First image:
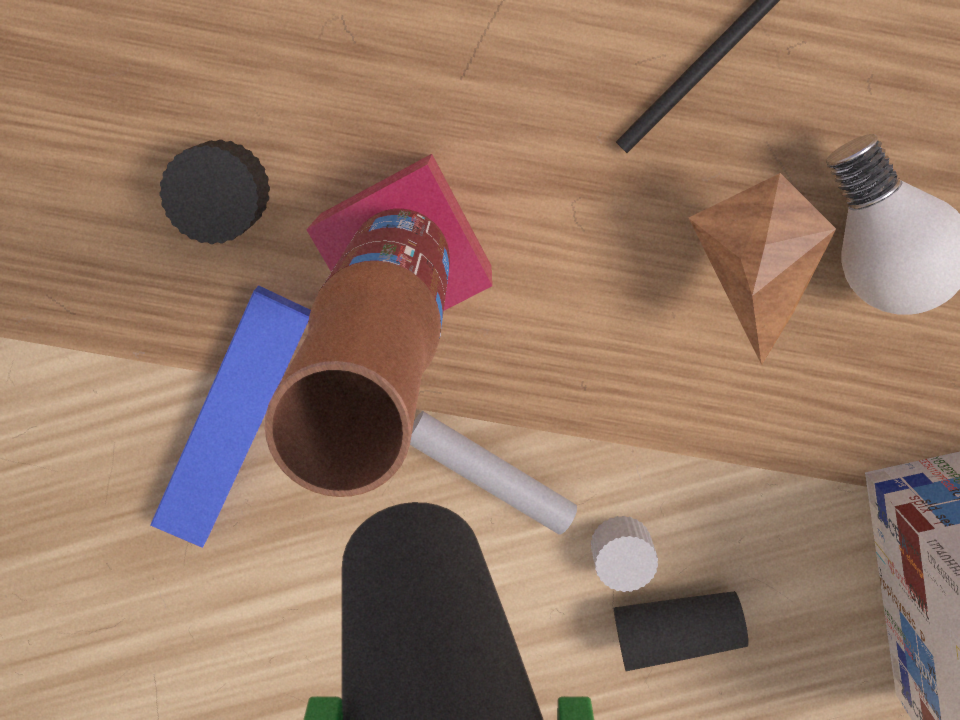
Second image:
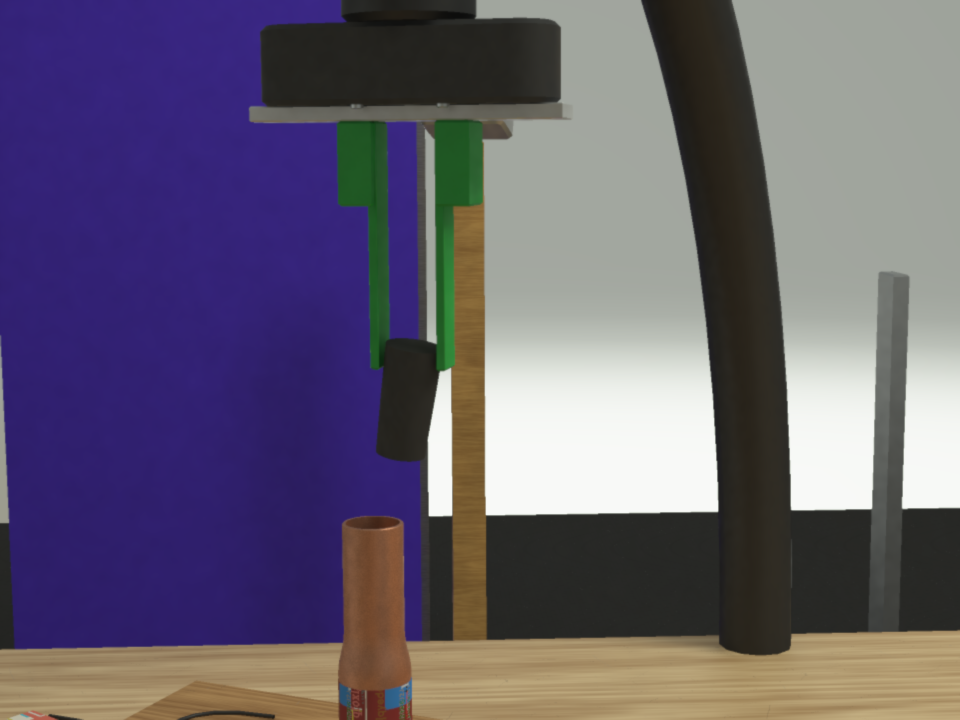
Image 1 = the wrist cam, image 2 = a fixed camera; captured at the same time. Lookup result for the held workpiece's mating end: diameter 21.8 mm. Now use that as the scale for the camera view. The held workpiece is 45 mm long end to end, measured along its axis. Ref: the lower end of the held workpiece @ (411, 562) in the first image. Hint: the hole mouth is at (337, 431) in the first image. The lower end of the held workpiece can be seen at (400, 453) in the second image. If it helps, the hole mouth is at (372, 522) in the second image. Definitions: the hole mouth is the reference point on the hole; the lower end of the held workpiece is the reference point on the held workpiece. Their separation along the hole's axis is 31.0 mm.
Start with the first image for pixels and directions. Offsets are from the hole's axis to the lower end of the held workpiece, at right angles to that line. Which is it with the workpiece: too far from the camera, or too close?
Too far from the camera, 3.9 mm.
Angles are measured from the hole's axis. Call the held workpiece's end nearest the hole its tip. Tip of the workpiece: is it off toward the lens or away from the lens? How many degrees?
Toward the lens, 1.8°
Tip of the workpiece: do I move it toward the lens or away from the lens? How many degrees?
Away from the lens, 1.8°
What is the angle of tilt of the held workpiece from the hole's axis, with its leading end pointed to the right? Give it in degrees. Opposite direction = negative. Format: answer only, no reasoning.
-10.2
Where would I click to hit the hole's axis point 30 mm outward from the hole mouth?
(308, 511)
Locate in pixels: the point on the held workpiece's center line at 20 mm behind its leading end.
(427, 652)
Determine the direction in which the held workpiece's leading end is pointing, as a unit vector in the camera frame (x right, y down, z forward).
[-0.16, -0.38, 0.91]
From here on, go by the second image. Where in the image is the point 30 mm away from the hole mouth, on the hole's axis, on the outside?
(371, 451)
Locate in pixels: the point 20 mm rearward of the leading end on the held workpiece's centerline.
(406, 406)
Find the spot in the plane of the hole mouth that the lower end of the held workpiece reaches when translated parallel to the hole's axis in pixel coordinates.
(401, 528)
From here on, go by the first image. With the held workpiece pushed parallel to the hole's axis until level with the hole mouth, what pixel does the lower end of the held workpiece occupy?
(423, 472)
